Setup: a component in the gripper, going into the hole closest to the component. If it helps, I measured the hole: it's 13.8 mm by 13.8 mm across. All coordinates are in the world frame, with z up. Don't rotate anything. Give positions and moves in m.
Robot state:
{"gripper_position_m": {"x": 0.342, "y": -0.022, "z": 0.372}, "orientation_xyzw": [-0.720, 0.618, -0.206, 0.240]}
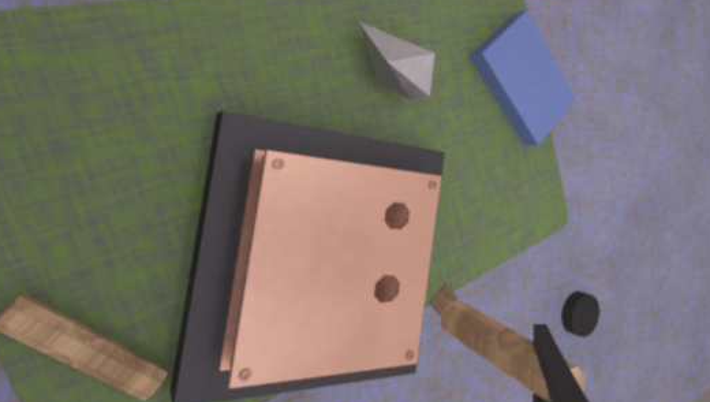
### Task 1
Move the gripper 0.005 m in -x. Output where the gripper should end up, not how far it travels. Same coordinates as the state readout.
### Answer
{"x": 0.337, "y": -0.022, "z": 0.372}
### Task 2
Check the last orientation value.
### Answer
[-0.720, 0.618, -0.206, 0.240]
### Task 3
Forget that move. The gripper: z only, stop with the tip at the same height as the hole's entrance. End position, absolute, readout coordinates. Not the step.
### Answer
{"x": 0.342, "y": -0.022, "z": 0.315}
